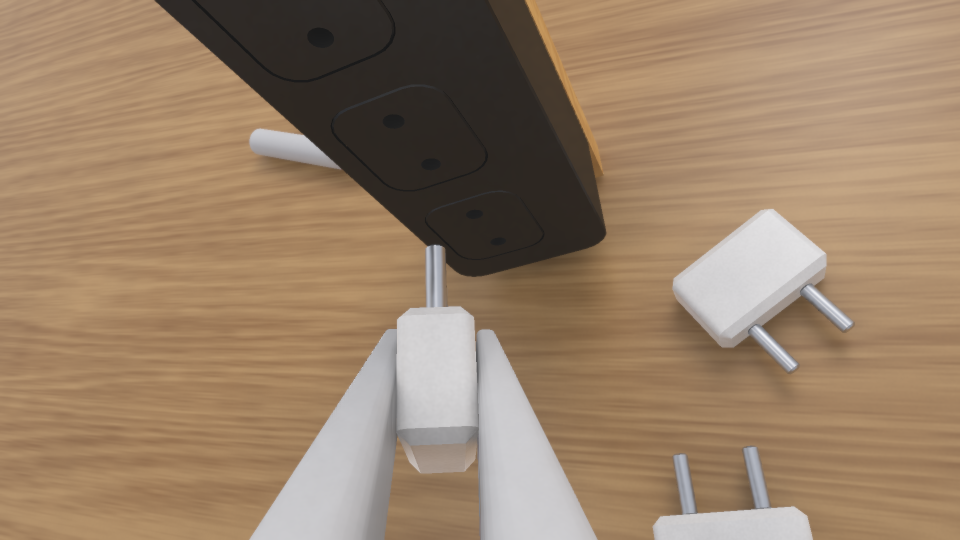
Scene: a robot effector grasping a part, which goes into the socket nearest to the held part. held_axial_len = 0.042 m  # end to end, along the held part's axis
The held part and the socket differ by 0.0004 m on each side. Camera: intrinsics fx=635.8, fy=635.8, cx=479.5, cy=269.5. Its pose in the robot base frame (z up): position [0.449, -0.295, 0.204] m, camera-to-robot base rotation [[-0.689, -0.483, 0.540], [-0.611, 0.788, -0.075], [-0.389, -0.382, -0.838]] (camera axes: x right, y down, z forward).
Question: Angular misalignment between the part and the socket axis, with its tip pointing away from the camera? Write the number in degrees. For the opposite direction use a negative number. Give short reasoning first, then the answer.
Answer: Tip at (436, 267)
30 mm back along its center line: (439, 399)
If it were straight, that would be at (445, 398)
The difference has a component of 0.9 px further from the camera
At about 1.33 px/mm, that's 0.9 / 1.33 = 0.7 mm
Its rear end leans asin(0.7 / 30) = 1° that way, so its tip points nearer to the camera
Answer: -1
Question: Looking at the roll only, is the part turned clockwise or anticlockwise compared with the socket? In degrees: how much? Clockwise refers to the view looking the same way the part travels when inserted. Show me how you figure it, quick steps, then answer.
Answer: Across its tip, its midline runs from (427, 267) to (445, 267)
Matched to the socket, that would run from (428, 269) to (444, 265)
So it's rolled about 25° clockwise
Answer: 25 degrees clockwise
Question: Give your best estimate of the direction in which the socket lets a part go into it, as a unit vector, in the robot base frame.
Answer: [0.73, -0.68, 0.00]
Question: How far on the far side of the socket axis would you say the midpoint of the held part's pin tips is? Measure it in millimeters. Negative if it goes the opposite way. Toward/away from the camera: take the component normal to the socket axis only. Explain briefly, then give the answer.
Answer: Tip at (436, 267), socket at (413, 144)
Gap along the axis ≈ 32.8 mm
Pushed straight in, it lands at (428, 149)
Its miss has a component of 6.3 px further from the camera
Scale that way ≈ 2.55 px/mm
Offset = 6.3 / 2.55 = 2.5 mm
Answer: 2.5
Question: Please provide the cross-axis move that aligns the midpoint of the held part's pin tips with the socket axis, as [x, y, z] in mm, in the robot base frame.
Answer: [1.6, 1.7, 3.8]
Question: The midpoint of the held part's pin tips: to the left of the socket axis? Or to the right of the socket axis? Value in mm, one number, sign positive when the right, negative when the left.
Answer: 3.7
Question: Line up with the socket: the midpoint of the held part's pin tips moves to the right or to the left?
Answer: left
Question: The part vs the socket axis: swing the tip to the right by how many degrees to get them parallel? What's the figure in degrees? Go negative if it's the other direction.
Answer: -2
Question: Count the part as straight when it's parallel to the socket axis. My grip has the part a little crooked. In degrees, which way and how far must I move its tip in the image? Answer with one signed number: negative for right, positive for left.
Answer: 2°
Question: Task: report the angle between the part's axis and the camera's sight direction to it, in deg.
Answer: 64
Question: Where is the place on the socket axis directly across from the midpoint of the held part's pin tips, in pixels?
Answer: (419, 263)
